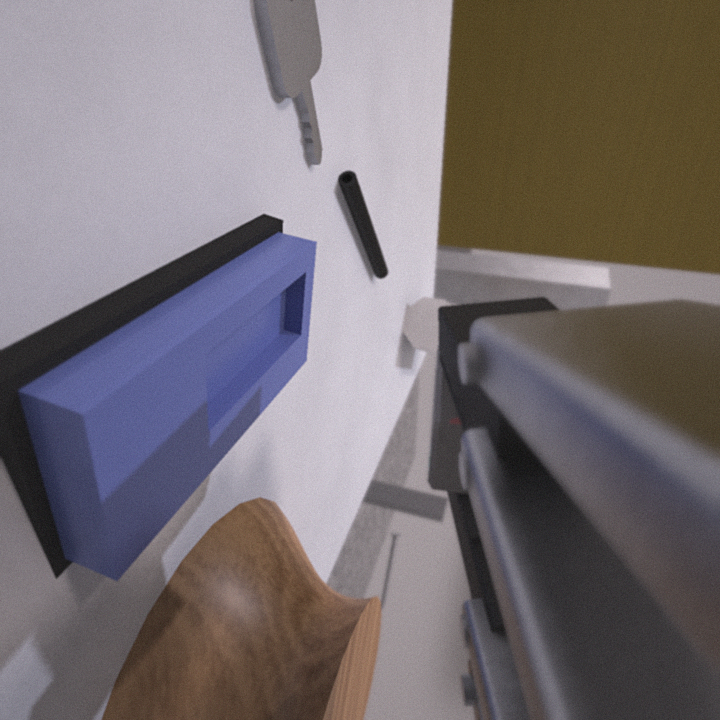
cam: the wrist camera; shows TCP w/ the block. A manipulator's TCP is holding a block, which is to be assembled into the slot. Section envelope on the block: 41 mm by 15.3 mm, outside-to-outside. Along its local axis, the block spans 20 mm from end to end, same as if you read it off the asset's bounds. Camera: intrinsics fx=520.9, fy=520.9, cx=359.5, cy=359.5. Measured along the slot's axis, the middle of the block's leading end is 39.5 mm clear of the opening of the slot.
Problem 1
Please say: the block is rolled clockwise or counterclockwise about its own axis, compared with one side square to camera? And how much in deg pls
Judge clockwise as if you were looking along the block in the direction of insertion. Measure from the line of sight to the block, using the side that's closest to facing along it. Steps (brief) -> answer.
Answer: Across its leading end, its midline runs from [432, 416] to [437, 362]
Square to the camera, that would run from [431, 423] to [437, 358]
So it's rolled about 34° counterclockwise
Answer: counterclockwise, 34°
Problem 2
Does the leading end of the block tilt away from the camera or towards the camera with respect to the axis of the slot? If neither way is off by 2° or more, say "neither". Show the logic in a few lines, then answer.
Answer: If it were straight, the block would be seen about 86° from end-on
It's seen about 91° from end-on
Its back end leans 91 - 86 = 5° away from the camera, so its leading end points towards the camera
Answer: towards
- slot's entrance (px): [262, 342]
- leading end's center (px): [434, 390]
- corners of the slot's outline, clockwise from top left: [205, 354], [306, 271], [301, 335], [208, 432]
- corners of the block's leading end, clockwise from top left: [440, 319], [433, 422], [427, 481], [435, 368]
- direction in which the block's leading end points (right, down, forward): [-0.99, -0.09, 0.13]
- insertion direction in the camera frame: [-0.94, -0.28, 0.21]
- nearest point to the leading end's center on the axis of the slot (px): [433, 394]
